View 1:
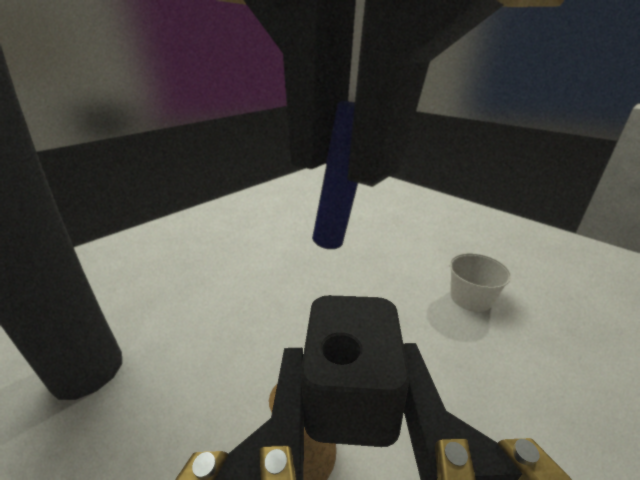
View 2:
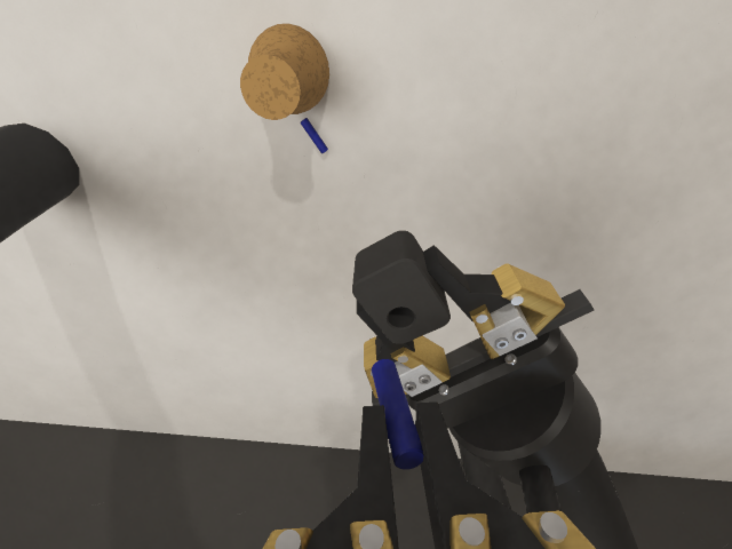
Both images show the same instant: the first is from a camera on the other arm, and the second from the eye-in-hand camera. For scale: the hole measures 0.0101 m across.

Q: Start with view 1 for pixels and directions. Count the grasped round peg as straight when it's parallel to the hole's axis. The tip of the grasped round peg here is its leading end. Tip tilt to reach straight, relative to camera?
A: 2.9° toward the camera.

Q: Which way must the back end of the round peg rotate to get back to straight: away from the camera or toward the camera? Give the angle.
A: Away from the camera, 2.9°

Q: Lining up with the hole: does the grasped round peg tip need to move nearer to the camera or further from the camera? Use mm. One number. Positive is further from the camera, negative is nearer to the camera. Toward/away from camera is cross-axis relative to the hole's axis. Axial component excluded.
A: -7

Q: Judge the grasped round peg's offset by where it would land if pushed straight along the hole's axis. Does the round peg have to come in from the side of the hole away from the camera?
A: Yes

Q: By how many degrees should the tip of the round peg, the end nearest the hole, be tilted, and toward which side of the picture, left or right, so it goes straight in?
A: 10.9° to the right

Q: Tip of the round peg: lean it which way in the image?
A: Right

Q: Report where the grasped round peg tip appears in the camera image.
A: (327, 241)

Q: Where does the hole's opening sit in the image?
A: (341, 347)

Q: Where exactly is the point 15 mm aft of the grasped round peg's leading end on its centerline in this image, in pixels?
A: (340, 184)

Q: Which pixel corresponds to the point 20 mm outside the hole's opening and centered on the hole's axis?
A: (342, 286)

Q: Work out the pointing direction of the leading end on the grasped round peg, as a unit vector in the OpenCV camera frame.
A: [-0.17, 0.83, 0.53]

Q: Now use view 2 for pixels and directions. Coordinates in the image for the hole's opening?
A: (401, 318)

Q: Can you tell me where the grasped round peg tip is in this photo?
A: (383, 367)

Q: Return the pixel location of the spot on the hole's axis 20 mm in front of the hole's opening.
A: (404, 357)

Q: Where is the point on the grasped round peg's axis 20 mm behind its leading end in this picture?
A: (398, 421)

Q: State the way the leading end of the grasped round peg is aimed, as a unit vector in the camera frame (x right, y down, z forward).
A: [-0.16, -0.49, 0.86]

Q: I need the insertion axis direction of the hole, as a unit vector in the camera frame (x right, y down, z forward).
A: [0.03, -0.55, 0.84]

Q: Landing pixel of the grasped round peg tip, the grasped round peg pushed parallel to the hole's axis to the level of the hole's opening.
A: (382, 310)

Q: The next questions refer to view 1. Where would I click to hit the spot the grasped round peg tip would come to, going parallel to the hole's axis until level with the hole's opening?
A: (327, 328)
